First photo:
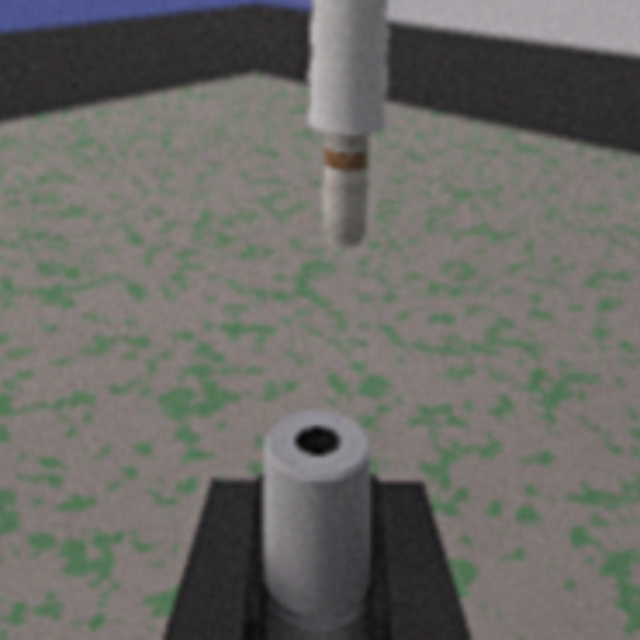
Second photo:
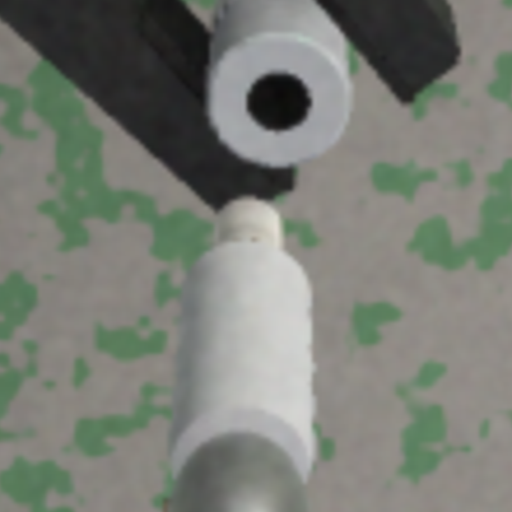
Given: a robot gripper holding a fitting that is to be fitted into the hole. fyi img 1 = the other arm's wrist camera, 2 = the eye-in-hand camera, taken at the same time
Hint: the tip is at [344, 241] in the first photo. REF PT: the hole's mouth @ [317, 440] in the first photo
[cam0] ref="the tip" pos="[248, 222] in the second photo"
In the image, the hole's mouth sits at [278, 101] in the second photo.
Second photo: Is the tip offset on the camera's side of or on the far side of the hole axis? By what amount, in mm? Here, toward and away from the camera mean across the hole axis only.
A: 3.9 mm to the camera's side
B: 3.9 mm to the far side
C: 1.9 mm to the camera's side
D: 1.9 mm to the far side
D
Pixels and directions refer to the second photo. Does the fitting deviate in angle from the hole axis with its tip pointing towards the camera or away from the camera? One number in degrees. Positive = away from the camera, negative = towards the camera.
-2.0
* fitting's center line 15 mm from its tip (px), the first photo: [348, 100]
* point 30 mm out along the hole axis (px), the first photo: [318, 158]
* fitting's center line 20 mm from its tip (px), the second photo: [244, 350]
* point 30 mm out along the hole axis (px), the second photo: [280, 245]
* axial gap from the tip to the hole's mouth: 21.2 mm
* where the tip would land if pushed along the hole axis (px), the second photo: [250, 123]
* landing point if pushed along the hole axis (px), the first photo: [344, 440]
